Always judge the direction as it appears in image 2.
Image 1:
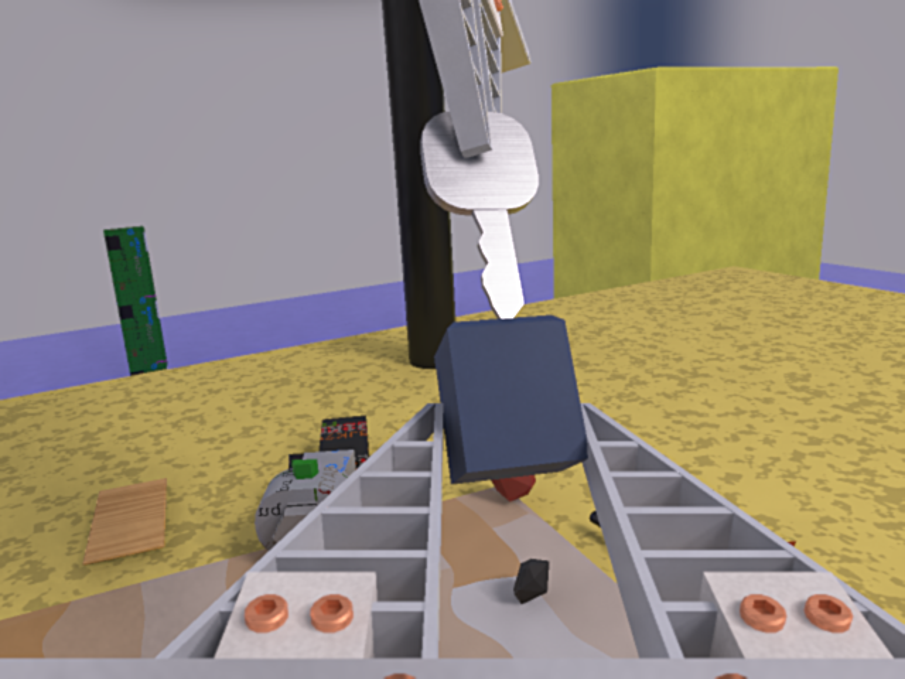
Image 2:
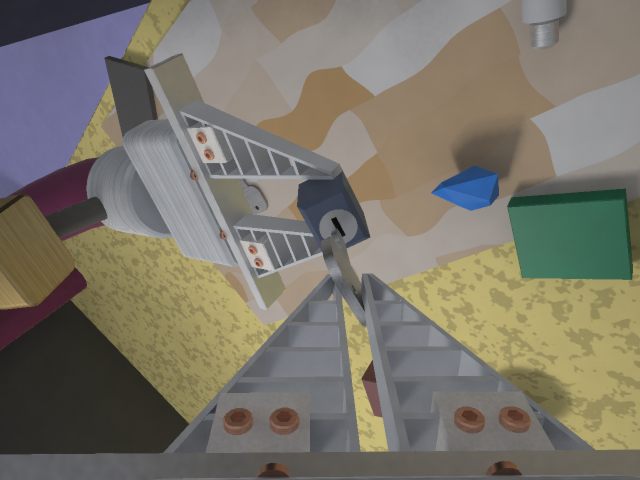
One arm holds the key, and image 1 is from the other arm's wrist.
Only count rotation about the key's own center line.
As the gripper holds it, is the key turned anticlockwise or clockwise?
Anticlockwise
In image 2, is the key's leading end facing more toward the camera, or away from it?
Away
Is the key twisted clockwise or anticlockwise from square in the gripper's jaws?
Anticlockwise
